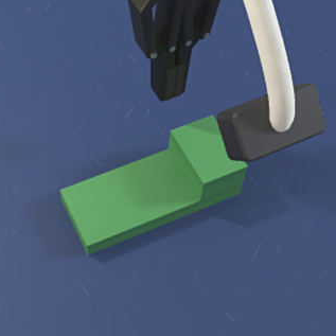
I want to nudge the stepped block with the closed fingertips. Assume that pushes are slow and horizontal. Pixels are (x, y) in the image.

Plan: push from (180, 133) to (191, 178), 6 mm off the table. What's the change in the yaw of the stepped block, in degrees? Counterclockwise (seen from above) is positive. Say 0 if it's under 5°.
-21
